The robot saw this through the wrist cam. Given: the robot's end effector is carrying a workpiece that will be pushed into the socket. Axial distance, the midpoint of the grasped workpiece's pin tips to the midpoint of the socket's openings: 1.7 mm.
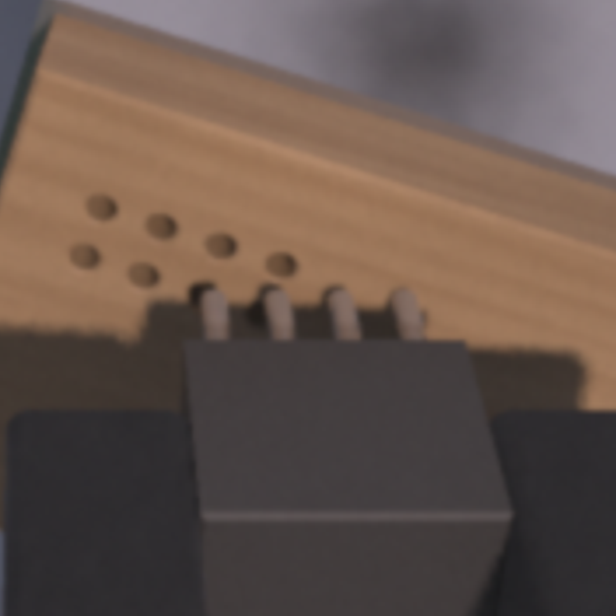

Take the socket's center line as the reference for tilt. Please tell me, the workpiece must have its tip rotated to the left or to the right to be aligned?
To the right.
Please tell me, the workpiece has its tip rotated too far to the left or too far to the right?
Too far to the left.
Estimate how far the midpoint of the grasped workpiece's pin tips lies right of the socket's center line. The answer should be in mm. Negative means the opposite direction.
10.7
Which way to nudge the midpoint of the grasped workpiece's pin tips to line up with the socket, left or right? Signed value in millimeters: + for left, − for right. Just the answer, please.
10.7
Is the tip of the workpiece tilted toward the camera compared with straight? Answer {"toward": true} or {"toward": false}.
{"toward": true}
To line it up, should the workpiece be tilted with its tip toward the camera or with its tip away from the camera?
Tilt it 3° with its tip away from the camera.
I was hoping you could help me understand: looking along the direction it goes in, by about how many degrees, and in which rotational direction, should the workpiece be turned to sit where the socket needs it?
15° clockwise
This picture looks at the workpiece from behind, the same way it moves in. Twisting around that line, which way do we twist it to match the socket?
Clockwise.
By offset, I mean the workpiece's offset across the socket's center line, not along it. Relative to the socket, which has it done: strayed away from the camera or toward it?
away
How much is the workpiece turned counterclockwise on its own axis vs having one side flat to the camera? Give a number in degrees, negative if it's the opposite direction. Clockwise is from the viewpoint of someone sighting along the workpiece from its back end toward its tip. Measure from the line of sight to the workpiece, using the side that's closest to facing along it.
-11
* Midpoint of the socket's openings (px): [181, 263]
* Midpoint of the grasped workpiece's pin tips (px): [306, 324]
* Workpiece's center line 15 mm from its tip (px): [329, 452]
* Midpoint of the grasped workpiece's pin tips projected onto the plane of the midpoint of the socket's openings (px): [307, 312]
